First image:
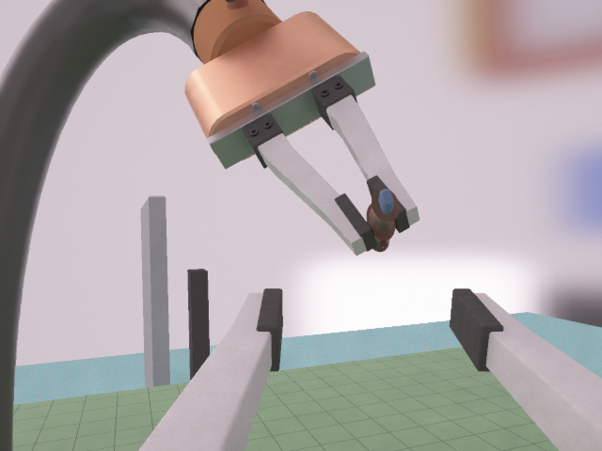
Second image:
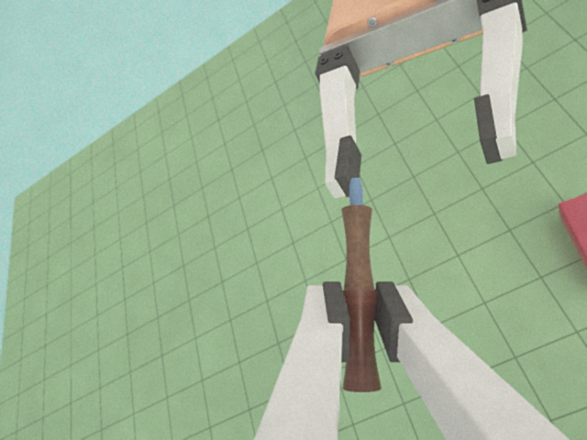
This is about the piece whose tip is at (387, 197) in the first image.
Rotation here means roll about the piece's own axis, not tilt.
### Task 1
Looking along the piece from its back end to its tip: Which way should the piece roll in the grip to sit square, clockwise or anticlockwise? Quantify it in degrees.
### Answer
clockwise, 13 degrees

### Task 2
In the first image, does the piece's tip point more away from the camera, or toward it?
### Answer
toward
